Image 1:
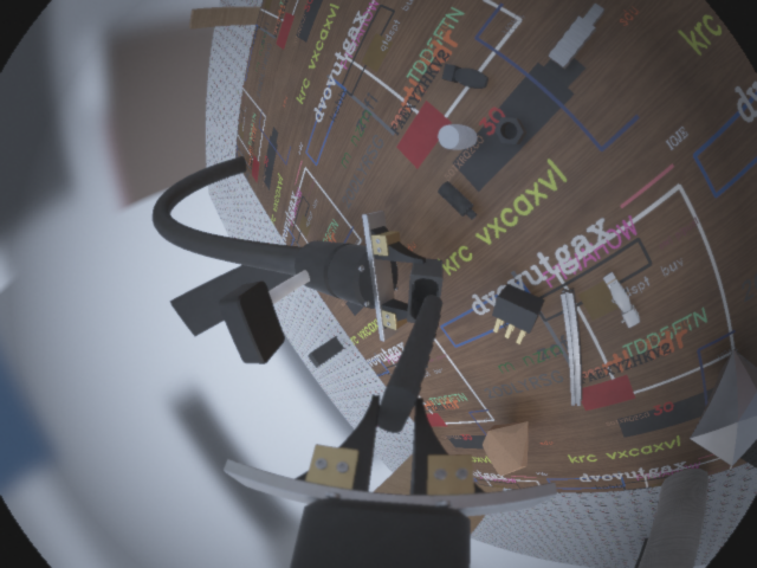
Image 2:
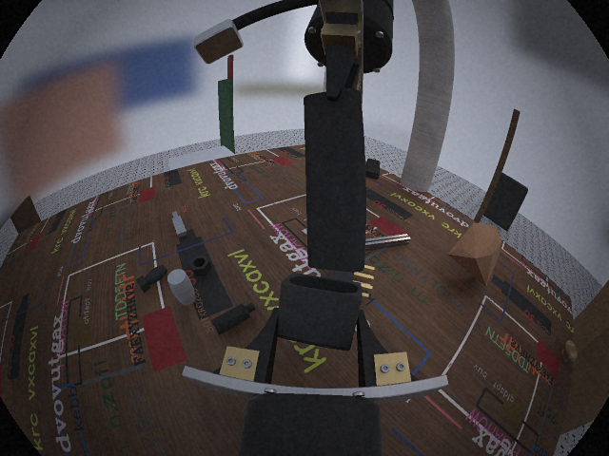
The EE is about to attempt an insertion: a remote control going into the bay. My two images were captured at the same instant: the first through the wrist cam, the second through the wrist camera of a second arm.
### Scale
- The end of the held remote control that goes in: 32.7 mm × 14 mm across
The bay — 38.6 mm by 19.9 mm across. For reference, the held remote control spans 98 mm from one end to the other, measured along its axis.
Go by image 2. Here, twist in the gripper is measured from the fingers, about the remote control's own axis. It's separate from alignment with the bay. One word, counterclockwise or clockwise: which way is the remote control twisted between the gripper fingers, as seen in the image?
clockwise

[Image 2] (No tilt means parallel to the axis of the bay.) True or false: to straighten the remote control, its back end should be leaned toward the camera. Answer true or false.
false

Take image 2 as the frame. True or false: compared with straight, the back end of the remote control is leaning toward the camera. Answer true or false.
true

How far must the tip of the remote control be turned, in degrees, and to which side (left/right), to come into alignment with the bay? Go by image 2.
7 degrees, left

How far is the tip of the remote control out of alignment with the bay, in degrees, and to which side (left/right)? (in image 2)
7 degrees, right

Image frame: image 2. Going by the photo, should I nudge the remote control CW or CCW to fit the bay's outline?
Nudge it 10° CCW.

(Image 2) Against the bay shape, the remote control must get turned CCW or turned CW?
CCW

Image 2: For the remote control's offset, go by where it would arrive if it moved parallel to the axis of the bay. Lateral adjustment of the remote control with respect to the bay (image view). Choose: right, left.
Left

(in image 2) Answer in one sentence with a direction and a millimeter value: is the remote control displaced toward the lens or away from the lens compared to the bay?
It is displaced 5 mm away from the lens.

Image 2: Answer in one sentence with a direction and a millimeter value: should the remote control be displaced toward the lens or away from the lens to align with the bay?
It should be displaced 5 mm toward the lens.
